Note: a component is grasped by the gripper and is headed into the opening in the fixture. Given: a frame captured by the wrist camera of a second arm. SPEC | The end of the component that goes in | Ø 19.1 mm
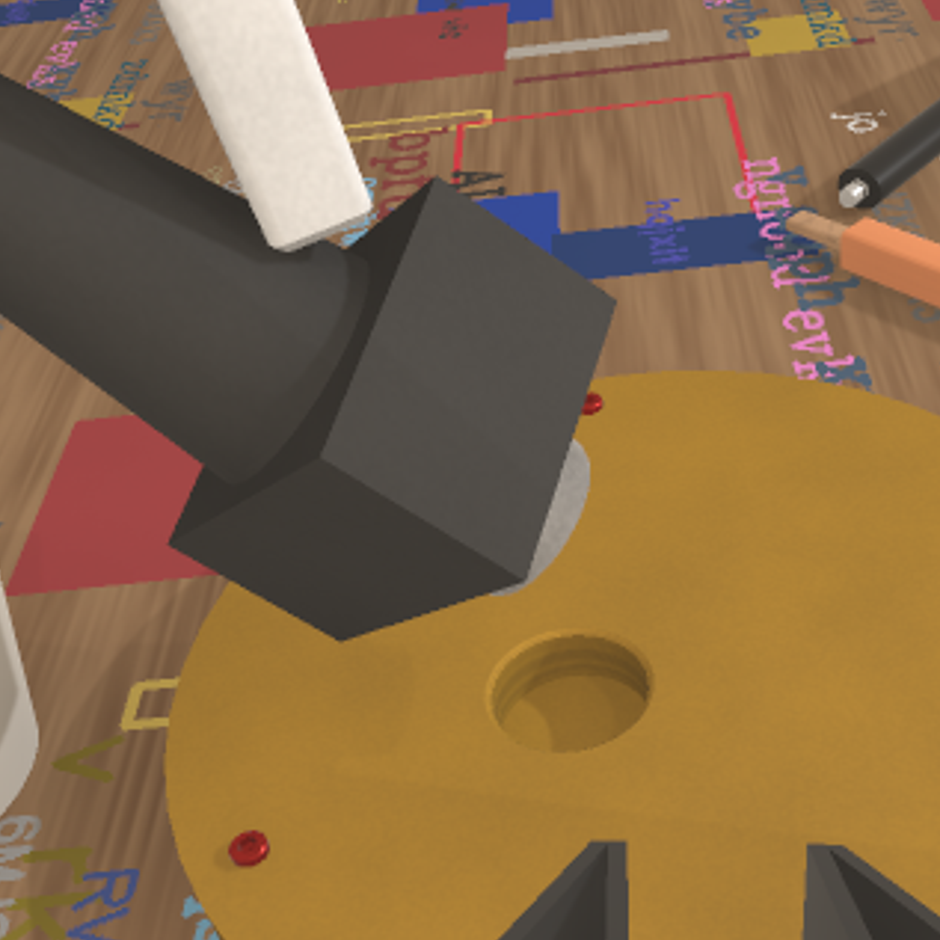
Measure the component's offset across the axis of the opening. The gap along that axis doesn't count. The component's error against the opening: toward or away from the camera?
Toward
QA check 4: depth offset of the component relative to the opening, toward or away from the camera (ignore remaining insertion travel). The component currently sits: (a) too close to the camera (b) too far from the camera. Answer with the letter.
a
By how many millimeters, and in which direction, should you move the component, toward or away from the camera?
6.9 mm away from the camera
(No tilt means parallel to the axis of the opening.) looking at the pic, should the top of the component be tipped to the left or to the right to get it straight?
right
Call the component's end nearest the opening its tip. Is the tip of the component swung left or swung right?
It's swung right.
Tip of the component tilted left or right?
Right
